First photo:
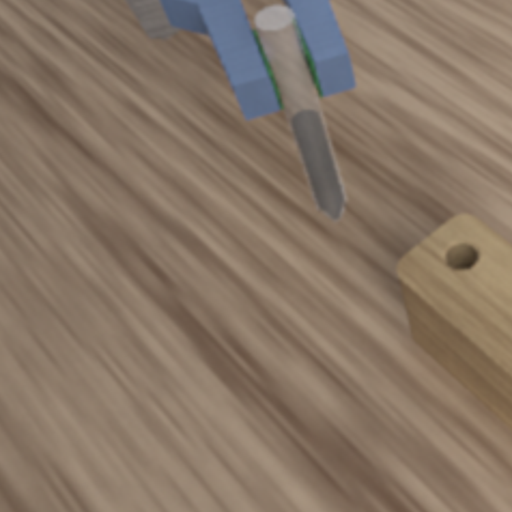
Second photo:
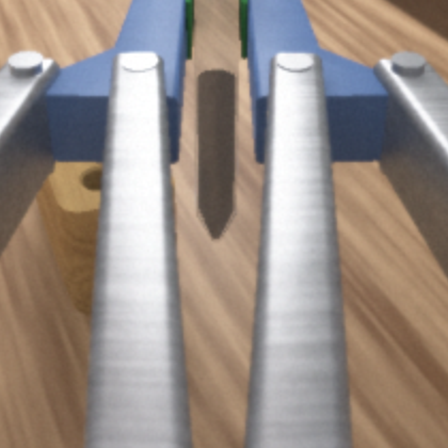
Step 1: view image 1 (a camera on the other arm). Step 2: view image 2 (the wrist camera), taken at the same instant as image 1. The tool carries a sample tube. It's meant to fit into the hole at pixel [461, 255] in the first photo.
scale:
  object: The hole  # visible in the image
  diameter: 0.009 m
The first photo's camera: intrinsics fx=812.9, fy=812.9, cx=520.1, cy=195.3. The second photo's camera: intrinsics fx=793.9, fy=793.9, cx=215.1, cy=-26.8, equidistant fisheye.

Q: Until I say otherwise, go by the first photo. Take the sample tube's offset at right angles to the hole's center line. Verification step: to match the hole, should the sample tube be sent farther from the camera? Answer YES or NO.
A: NO
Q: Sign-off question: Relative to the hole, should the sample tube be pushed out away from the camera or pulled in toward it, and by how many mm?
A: In toward the camera, 19.8 mm
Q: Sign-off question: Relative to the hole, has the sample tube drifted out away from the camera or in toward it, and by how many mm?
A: Out away from the camera, 19.8 mm
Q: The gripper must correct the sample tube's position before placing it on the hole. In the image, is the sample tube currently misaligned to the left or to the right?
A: To the left
